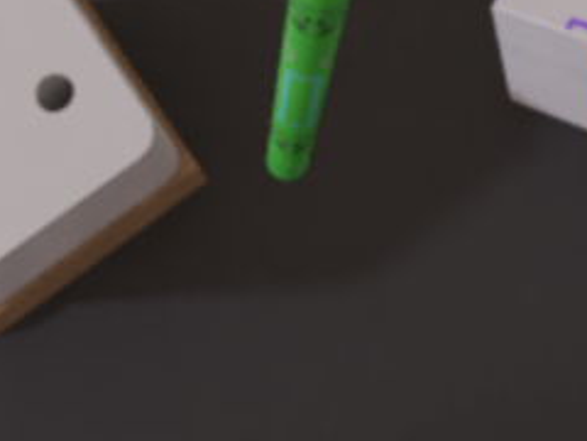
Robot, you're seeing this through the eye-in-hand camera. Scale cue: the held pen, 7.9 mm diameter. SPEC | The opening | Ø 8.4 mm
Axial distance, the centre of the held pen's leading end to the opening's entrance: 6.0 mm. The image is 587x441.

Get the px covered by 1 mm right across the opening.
4.7
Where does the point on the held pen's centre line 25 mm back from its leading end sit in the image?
(294, 124)
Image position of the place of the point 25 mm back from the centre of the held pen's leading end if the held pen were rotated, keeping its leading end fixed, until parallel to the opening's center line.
(280, 142)
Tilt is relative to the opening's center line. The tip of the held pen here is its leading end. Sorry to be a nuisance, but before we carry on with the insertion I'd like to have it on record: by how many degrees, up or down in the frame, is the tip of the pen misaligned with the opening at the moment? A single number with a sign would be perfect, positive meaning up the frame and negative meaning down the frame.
-8°
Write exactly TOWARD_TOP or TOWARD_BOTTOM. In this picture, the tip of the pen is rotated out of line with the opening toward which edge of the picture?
TOWARD_BOTTOM
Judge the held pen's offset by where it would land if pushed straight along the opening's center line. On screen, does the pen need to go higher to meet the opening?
Yes
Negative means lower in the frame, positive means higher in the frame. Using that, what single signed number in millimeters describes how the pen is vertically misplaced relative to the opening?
-15.1 mm
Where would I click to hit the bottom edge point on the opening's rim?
(53, 112)
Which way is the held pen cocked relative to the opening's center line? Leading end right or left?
Left
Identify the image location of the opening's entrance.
(54, 92)
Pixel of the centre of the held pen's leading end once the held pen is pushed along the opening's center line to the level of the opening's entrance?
(288, 165)
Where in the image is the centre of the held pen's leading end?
(287, 161)
